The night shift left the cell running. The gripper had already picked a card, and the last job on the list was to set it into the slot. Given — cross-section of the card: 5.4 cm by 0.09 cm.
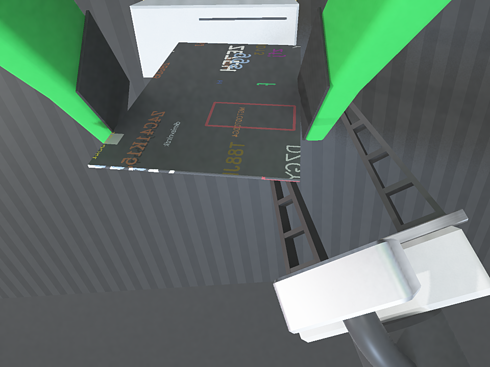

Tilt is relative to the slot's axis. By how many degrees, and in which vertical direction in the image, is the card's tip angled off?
8° up
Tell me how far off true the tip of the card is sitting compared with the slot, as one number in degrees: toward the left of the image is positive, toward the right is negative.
-6°
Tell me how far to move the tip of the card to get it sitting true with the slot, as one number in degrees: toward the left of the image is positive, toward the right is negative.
6°
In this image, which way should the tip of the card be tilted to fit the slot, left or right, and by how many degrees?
Left, 6 degrees
